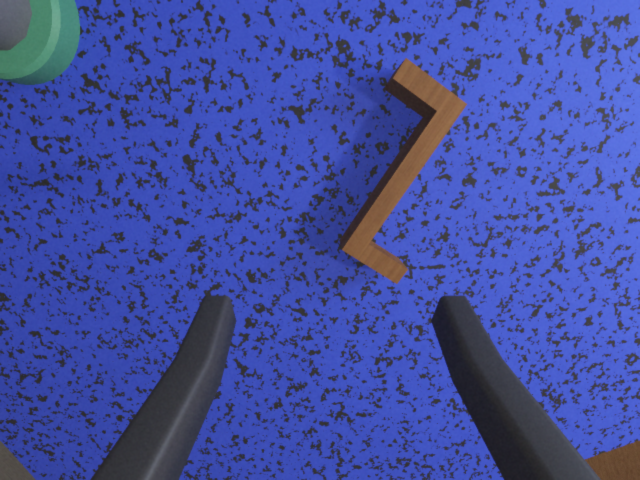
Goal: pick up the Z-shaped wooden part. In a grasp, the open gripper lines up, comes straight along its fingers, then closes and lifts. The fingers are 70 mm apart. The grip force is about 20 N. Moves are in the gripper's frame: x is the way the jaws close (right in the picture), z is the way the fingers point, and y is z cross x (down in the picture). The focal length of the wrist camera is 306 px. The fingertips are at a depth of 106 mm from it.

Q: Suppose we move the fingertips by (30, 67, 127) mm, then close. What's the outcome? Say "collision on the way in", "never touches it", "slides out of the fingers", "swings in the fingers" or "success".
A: success

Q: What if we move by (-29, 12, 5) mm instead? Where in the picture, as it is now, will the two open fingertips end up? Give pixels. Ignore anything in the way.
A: (166, 320) and (349, 320)

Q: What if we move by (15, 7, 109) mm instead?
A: (294, 178) and (404, 178)
